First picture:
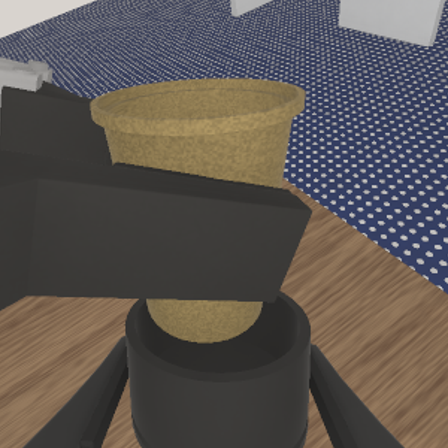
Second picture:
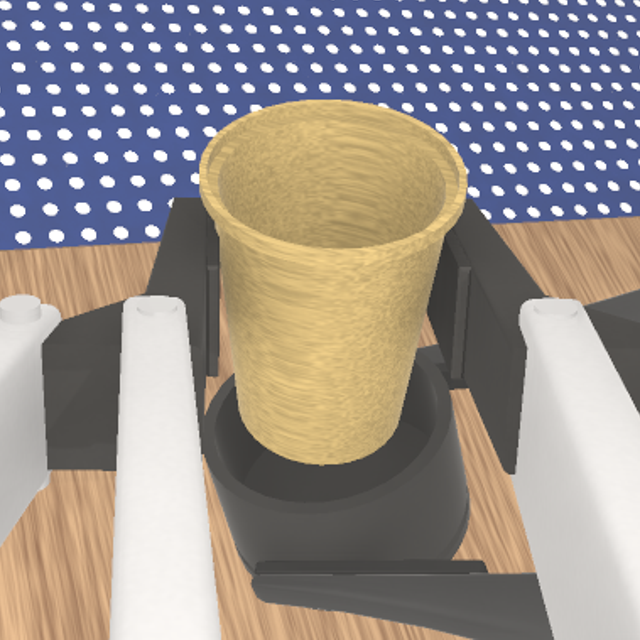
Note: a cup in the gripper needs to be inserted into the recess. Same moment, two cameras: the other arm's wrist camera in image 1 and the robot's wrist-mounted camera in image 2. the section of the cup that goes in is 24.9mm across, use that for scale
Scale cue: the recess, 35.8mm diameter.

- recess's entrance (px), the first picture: (215, 315)
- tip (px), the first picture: (204, 295)
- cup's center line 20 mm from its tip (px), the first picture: (200, 216)
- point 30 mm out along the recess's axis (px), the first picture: (212, 183)
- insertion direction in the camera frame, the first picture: [0.04, 0.98, 0.18]
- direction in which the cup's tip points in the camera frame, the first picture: [0.06, 0.91, 0.40]
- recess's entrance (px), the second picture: (323, 414)
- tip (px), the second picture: (319, 401)
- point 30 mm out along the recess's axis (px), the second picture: (284, 265)
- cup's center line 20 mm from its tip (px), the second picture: (324, 304)
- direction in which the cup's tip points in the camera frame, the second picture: [0.02, 0.81, 0.59]
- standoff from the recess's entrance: 5.1 mm
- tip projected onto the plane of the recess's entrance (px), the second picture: (325, 425)
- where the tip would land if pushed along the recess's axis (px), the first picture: (204, 317)
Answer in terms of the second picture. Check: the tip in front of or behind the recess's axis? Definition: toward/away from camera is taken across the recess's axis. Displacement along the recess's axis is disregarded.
in front
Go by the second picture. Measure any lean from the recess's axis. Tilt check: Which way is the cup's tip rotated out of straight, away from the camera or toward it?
The tip is rotated 5° away from the camera.
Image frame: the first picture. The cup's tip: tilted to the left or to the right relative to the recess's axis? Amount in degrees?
0 degrees
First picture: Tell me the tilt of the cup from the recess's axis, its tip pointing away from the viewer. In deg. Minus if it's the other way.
14
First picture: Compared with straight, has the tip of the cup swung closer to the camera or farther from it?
farther
